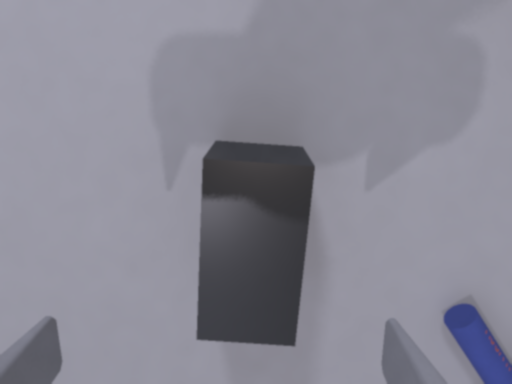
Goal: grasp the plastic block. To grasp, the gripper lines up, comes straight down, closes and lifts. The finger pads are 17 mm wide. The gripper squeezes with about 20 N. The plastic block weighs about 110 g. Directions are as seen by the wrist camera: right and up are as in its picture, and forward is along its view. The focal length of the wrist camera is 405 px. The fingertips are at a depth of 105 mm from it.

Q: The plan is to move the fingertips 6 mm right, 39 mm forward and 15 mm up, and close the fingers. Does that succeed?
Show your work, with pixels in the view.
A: Open fingertips: (128, 260) and (365, 261)
Their height above the table: 48 mm
Way in: clear.
Between the pads: nothing. They close 5 mm short of it.
Answer: No
